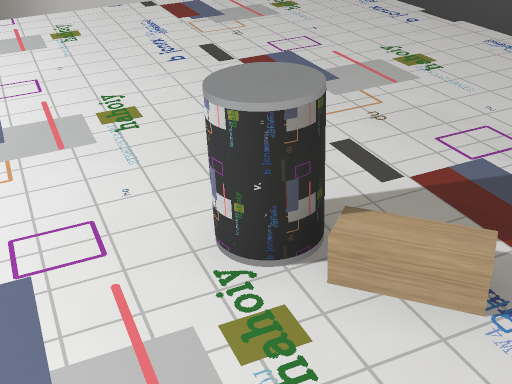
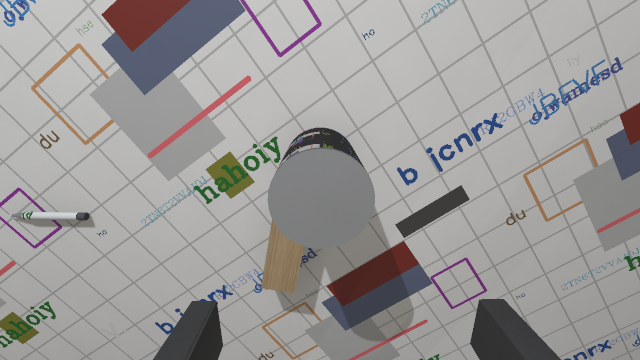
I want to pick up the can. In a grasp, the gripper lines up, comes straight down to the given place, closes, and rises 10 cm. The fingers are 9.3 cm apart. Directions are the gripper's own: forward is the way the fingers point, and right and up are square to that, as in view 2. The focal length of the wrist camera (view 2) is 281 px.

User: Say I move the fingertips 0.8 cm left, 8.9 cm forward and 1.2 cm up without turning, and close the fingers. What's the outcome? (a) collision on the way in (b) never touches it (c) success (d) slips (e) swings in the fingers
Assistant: b
